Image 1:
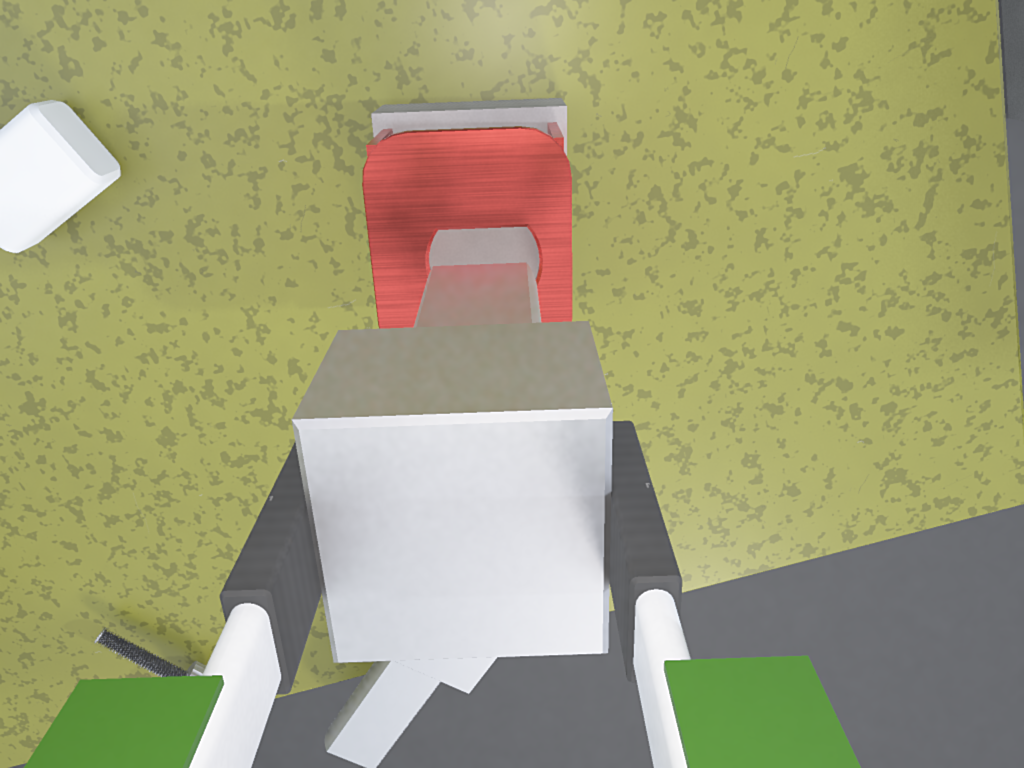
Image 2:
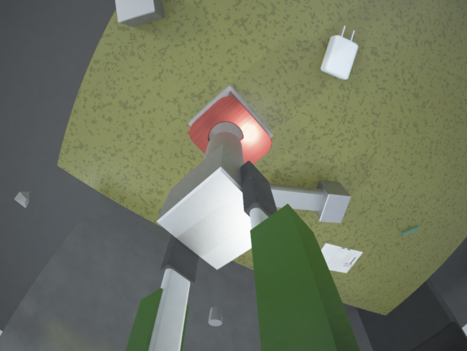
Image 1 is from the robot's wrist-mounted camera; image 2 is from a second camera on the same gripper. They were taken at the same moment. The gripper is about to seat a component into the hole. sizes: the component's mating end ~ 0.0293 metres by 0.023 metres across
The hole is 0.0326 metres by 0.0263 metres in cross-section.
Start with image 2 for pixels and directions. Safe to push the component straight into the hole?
Yes. It's lined up and straight, so push it straight in.
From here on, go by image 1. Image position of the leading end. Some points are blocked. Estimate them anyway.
(481, 294)
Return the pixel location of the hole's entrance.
(484, 262)
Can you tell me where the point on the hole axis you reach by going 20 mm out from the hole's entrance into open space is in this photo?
(482, 283)
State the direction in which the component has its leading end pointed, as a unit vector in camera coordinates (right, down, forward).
[-0.01, -0.42, 0.91]
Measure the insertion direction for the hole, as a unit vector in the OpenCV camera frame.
[-0.01, -0.42, 0.91]
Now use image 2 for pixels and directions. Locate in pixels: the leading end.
(224, 148)
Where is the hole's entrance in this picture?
(225, 138)
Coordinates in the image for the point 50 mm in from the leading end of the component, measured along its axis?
(222, 172)
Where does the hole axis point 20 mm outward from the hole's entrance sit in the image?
(225, 145)
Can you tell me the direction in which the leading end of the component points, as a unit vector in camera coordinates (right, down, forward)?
[0.00, -0.42, 0.91]
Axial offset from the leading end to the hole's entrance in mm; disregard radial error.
28.3 mm
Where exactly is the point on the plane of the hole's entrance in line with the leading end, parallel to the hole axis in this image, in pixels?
(225, 138)
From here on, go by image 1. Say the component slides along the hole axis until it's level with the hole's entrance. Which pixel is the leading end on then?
(484, 263)
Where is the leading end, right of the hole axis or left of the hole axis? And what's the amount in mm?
0.0 mm
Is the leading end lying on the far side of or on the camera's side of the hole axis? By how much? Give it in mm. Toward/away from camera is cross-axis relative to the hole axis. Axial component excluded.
far side, 0.2 mm
